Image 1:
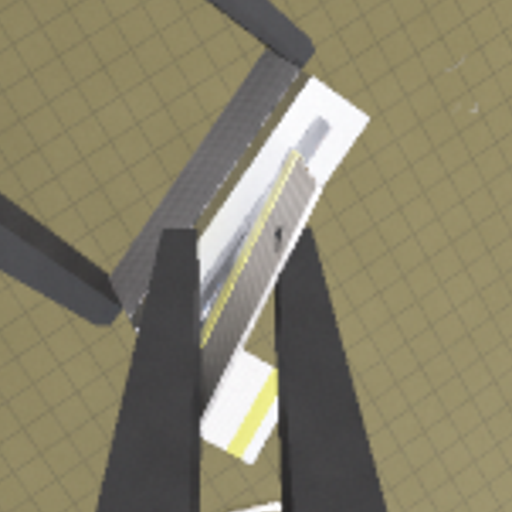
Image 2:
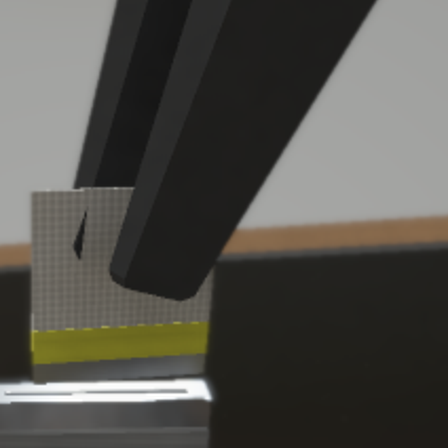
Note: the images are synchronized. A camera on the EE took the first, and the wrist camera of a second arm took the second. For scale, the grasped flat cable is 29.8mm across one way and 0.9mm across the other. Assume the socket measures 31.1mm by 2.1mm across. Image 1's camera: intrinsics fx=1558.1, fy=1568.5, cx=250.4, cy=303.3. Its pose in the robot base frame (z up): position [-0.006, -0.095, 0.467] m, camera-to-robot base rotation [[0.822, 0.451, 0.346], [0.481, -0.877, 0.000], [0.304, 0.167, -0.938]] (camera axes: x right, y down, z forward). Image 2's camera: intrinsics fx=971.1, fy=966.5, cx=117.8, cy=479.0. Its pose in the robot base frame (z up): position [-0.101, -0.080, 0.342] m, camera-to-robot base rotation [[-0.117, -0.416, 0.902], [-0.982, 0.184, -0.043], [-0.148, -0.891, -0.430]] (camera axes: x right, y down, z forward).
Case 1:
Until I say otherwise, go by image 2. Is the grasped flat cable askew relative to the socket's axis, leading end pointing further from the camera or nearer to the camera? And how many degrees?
11 degrees further

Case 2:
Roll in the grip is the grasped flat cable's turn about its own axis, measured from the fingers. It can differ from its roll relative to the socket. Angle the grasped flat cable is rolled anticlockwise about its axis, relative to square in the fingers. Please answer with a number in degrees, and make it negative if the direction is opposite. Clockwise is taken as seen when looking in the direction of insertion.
-27

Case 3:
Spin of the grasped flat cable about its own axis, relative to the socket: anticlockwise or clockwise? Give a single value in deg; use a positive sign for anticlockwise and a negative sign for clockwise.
9

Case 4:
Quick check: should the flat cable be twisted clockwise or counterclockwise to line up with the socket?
clockwise

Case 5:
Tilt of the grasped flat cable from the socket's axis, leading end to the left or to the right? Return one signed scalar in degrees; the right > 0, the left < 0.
-2

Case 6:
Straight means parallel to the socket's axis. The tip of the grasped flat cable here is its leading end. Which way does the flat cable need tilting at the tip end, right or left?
Right

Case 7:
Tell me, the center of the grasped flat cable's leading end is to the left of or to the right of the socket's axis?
Right

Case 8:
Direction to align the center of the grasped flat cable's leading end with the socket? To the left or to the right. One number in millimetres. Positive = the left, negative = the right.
3.9
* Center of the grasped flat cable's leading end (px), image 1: (238, 256)
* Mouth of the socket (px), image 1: (252, 225)
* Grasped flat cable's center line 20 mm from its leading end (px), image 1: (247, 290)
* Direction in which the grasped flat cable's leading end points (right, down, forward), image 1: [-0.06, -0.22, 0.97]
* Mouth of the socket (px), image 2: (96, 391)
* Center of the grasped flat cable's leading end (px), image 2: (119, 378)
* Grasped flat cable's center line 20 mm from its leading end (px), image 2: (124, 269)
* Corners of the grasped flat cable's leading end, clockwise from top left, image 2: (35, 382), (199, 371), (201, 373), (35, 385)
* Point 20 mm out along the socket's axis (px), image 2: (96, 276)
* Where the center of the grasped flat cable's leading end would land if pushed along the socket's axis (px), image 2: (119, 391)
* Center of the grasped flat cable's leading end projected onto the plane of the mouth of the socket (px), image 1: (233, 251)

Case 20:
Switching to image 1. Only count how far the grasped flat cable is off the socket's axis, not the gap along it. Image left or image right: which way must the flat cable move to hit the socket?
Image right

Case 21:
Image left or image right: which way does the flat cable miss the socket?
Image left

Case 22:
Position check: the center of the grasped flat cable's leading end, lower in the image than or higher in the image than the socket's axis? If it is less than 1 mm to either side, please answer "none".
Lower

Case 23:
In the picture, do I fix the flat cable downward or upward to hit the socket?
Fix it upward in the picture.
